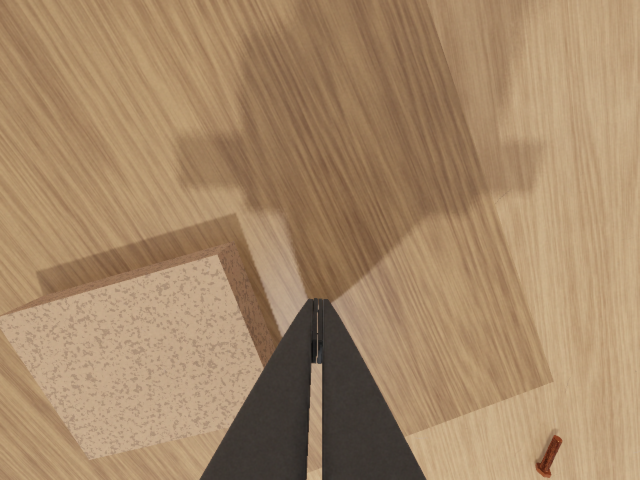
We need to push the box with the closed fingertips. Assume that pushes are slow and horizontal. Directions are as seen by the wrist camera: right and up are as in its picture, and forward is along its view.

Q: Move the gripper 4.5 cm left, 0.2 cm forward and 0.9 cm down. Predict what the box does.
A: It slides along with almost no turn.

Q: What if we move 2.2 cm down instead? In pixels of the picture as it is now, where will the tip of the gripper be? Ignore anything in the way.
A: (318, 355)

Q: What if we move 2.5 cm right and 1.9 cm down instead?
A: (372, 348)
